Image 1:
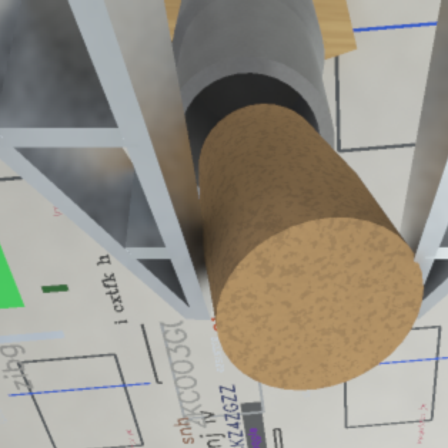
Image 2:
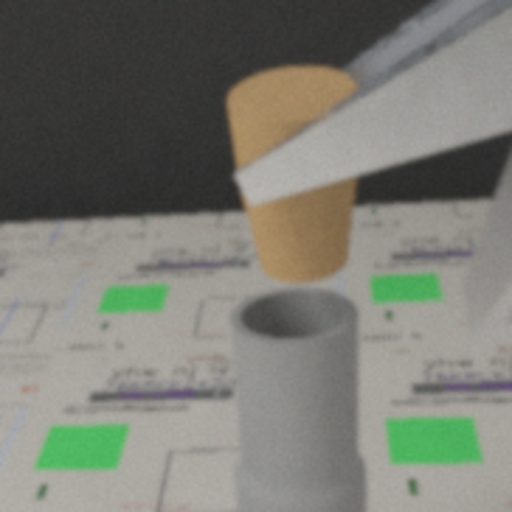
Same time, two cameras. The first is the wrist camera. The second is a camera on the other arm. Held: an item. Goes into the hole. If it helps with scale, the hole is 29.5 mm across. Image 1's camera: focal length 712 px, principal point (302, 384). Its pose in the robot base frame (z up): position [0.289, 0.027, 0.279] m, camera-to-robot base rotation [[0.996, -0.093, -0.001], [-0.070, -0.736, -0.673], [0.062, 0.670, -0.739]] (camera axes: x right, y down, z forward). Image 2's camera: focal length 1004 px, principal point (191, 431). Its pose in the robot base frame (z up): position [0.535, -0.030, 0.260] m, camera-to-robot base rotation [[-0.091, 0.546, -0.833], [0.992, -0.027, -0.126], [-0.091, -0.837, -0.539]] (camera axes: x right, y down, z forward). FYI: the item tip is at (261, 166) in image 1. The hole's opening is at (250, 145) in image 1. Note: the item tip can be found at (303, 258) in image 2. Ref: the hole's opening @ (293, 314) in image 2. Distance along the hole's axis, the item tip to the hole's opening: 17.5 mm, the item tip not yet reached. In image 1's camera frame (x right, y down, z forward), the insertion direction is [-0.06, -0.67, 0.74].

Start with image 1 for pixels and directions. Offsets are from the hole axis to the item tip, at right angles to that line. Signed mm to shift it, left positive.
2.0 mm

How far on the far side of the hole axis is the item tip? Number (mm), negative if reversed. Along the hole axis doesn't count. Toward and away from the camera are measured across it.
-3.6

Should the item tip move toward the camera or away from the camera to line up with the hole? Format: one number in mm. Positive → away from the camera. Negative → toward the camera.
3.6

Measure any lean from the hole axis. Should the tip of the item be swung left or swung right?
It should be swung right.

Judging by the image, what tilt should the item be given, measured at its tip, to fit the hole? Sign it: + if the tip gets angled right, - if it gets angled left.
9.7°

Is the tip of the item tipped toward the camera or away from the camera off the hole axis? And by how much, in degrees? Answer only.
Toward, 1.2°

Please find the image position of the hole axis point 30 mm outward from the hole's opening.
(251, 216)

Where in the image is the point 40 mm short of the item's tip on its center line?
(312, 288)

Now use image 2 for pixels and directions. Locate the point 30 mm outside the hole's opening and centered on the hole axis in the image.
(289, 211)

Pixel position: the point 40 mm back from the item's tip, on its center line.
(293, 116)

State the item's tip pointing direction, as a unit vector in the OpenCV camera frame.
[0.14, 0.73, 0.67]

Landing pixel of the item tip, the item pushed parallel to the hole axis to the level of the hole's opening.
(305, 317)

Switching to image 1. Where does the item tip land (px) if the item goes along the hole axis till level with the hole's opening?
(259, 128)

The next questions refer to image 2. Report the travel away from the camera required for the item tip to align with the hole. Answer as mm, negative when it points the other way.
2.4

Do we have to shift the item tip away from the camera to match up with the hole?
Yes
